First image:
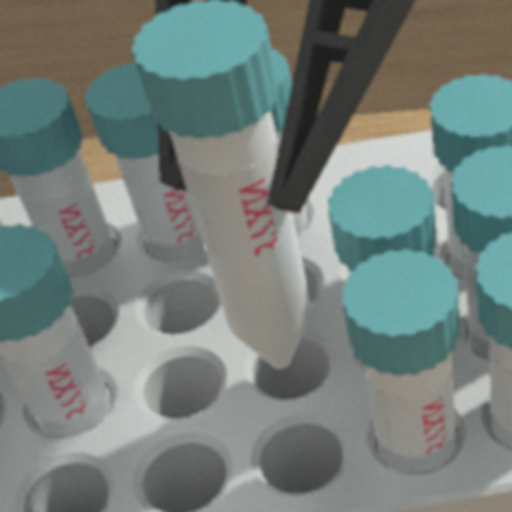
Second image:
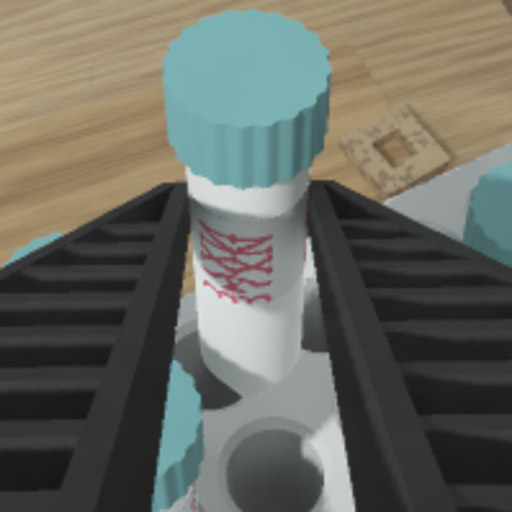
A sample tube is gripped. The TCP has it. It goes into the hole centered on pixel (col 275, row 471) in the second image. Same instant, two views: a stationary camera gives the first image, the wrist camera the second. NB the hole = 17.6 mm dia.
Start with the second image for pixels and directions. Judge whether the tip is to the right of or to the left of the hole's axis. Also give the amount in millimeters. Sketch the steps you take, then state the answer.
Tip at (251, 388), hole at (275, 471)
Gap along the axis ≈ 13.0 mm
Pushed straight in, it lands at (251, 424)
Its miss has a component of 23.4 px to the left
Scale that way ≈ 5.56 px/mm
Offset = 23.4 / 5.56 = 4.2 mm
Answer: 4.2 mm left
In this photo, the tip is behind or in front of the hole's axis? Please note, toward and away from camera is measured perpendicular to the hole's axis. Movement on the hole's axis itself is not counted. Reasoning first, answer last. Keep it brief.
The second image: tip at (251, 388), hole at (275, 471)
The first image: tip at (280, 360), hole at (290, 363)
Let g be the gap along the axis, d the offset away from the second image's camera, and s the offset to the right in the second image
s ≈ -4.2 mm
In the second image it looks 13.4 mm out along the axis: 0.42 g + 0.91 d + 0.02 s = 13.4
In the first image it looks 1.0 mm out along the axis: 0.65 g - 0.62 d + 0.44 s = 1.0
Solving: g = 12.9 mm, d = 8.9 mm
Answer: behind
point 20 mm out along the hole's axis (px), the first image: (275, 303)
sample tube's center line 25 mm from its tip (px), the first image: (260, 278)
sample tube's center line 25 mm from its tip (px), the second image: (250, 308)
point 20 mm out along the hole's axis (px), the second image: (276, 416)
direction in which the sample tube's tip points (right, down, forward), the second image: [0.01, 0.71, 0.70]
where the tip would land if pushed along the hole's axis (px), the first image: (290, 398)
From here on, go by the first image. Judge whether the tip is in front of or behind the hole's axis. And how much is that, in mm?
9.6 mm in front
